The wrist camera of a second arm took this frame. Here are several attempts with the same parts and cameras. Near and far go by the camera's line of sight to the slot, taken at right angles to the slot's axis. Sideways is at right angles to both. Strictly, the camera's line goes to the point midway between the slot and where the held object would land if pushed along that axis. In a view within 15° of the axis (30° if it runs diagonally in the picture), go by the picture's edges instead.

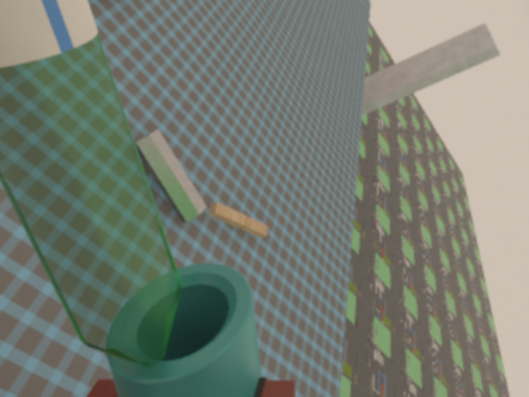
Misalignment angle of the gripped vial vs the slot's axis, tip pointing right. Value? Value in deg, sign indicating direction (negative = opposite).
5.2
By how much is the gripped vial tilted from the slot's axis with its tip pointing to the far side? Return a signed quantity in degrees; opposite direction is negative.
0.4

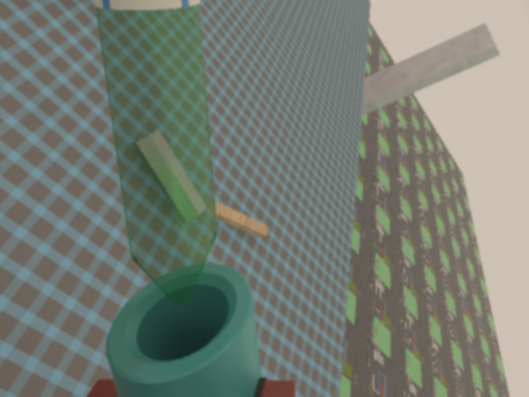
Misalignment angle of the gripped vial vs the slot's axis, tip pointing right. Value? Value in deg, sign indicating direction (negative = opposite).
-3.3
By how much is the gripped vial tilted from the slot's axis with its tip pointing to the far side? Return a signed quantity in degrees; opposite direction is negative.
-3.5

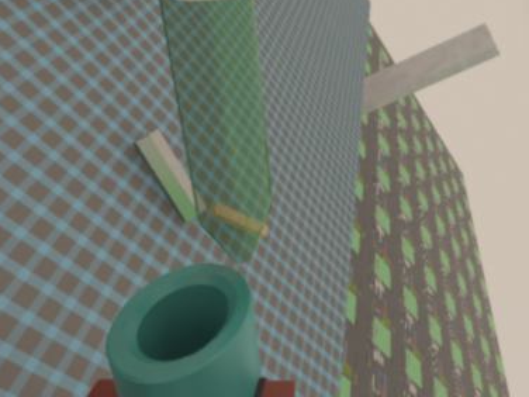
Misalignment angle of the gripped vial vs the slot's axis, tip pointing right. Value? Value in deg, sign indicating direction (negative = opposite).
0.6
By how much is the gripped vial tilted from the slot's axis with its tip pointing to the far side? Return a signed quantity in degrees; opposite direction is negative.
0.6

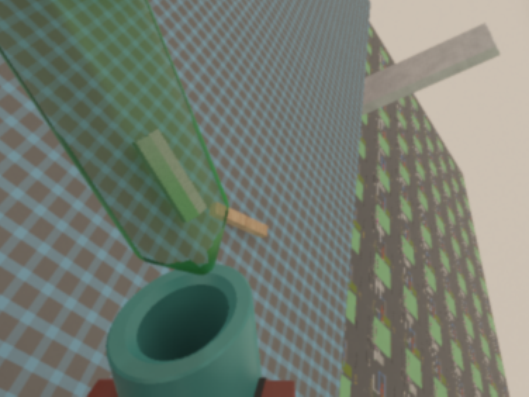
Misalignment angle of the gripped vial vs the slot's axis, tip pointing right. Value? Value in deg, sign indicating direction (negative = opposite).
10.3
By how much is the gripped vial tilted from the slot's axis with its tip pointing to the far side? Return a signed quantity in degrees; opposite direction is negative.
11.6

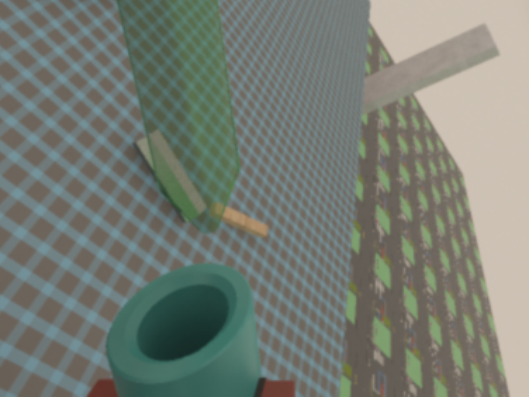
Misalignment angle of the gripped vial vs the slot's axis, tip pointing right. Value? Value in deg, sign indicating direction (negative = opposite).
1.0
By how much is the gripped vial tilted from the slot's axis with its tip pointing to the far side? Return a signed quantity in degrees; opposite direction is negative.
2.0
